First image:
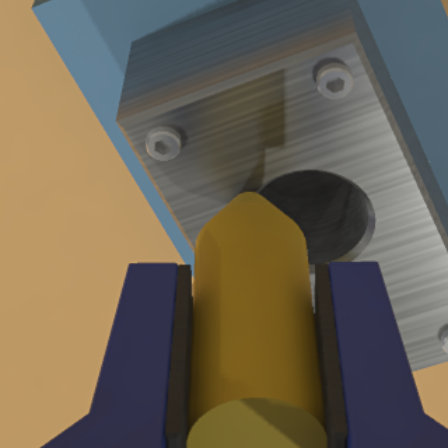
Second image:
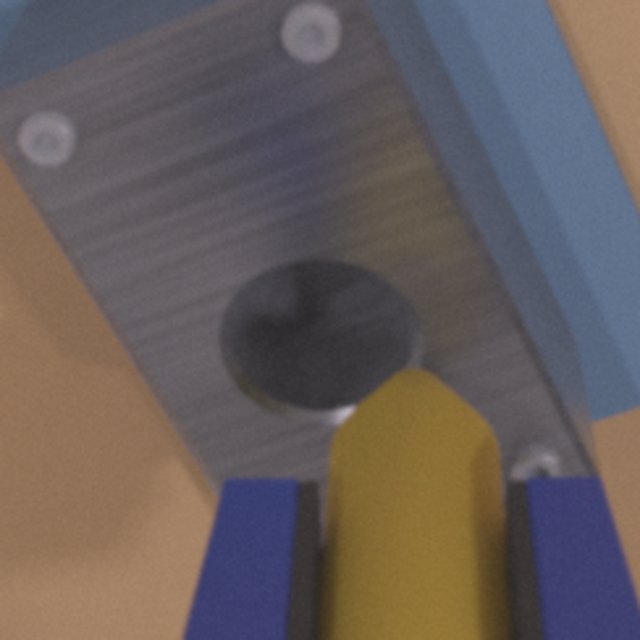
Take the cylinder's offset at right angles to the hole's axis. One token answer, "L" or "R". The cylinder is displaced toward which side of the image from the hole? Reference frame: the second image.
R

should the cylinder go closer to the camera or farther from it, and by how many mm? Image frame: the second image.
closer to the camera, 4.3 mm

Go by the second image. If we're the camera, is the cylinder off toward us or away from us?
away from us
